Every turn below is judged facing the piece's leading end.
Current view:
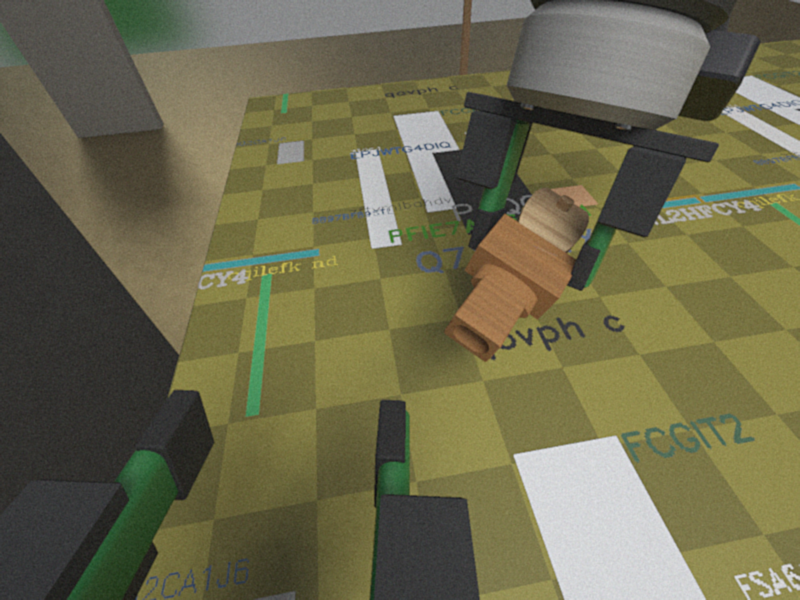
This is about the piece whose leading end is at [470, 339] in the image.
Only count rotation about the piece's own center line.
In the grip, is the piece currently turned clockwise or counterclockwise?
Clockwise
